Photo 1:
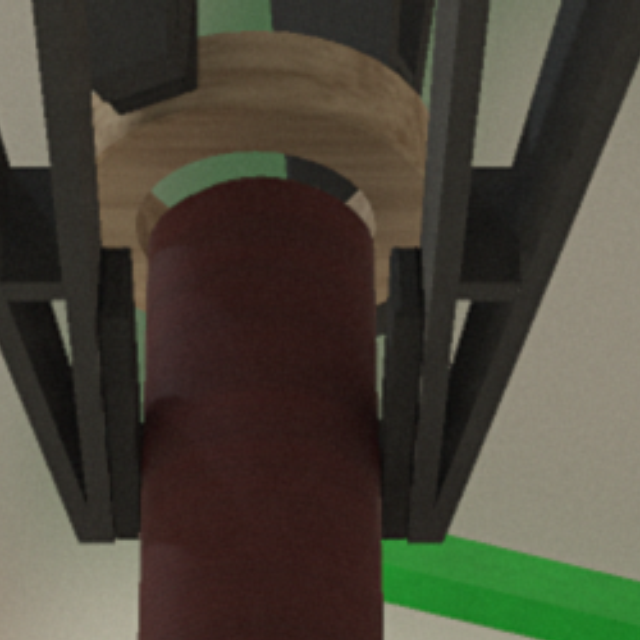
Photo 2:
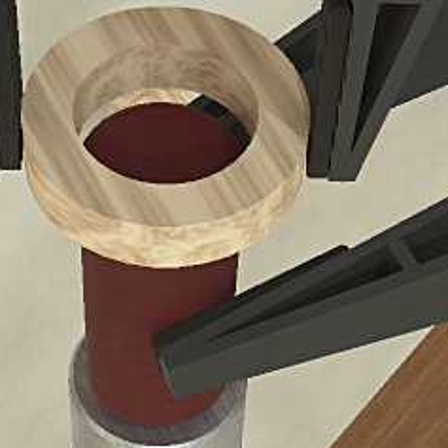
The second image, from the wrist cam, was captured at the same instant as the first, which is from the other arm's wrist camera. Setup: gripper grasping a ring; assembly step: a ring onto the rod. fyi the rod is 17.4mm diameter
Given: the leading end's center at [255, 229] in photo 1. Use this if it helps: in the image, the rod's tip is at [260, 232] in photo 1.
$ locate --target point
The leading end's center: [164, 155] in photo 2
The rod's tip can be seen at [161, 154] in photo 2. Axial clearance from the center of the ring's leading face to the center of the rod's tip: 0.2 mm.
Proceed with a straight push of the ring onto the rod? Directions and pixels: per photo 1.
Yes. It's lined up and straight, so guide it straight on.
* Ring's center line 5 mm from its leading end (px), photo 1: [255, 176]
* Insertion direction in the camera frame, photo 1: [0.00, 0.91, -0.42]
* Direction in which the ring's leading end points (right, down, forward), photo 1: [0.00, 0.91, -0.42]
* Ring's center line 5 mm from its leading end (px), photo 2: [165, 123]
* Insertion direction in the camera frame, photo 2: [0.00, 0.55, 0.83]
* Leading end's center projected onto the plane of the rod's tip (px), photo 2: [164, 156]
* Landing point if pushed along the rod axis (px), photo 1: [255, 231]
